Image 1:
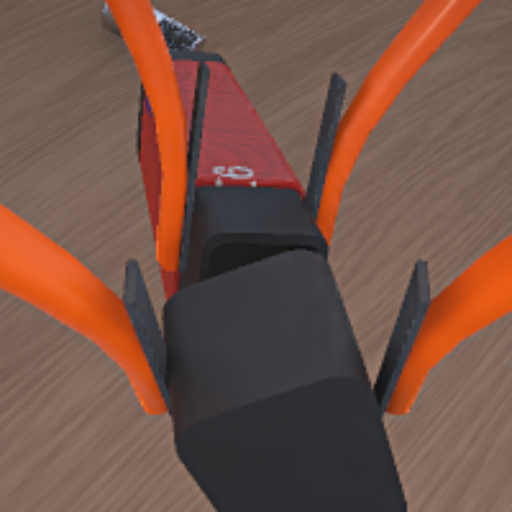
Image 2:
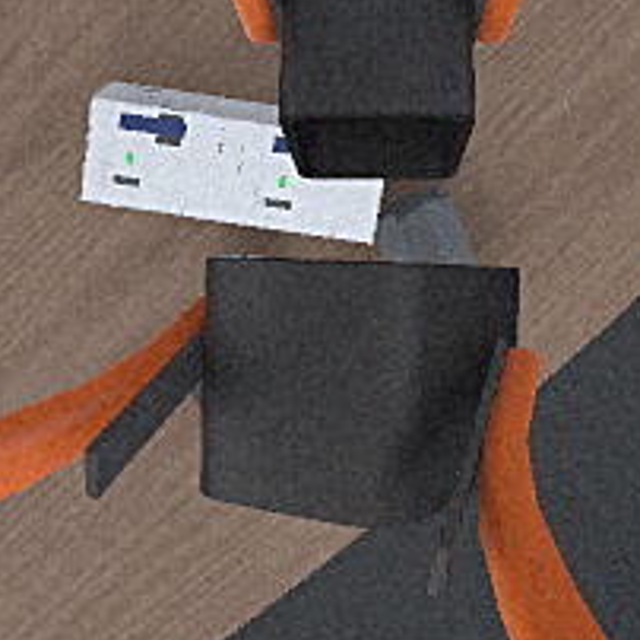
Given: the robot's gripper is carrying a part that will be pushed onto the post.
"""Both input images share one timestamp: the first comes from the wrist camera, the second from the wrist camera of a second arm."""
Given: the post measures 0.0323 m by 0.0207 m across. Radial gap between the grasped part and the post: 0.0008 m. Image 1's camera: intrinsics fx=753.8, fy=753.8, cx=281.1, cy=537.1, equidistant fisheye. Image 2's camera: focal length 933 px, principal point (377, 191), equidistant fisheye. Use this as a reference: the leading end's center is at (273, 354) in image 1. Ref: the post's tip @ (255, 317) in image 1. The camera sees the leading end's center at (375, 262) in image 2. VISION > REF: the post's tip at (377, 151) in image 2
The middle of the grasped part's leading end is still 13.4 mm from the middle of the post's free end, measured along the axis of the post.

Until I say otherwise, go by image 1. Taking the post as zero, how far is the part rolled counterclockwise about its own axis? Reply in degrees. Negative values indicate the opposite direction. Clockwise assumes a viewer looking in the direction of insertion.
27
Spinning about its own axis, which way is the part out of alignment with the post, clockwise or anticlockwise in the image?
It's out anticlockwise.
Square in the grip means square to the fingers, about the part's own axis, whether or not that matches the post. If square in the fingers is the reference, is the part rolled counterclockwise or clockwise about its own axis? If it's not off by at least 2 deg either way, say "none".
Counterclockwise
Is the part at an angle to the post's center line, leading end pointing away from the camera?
No
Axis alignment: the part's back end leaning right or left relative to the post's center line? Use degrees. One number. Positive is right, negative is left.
-4
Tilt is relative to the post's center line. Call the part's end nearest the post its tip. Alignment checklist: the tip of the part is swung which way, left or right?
right
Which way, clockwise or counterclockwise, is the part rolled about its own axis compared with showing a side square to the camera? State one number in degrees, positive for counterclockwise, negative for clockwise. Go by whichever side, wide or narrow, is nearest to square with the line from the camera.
8
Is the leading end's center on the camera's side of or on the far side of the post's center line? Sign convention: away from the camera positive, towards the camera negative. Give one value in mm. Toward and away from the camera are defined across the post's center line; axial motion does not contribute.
-2.0
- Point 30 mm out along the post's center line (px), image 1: (297, 436)
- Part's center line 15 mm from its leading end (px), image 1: (290, 426)
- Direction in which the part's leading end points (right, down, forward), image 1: [-0.17, -0.84, 0.52]
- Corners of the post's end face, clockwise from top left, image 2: (274, 113), (479, 113), (453, 180), (300, 180)
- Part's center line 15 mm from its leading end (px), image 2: (370, 395)
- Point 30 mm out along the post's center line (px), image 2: (377, 409)
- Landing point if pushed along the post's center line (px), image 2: (375, 146)
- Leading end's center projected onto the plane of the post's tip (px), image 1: (256, 306)
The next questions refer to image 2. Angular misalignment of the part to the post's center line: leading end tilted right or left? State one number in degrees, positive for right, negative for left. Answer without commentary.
2
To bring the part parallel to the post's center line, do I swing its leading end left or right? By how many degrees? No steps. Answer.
2 deg left
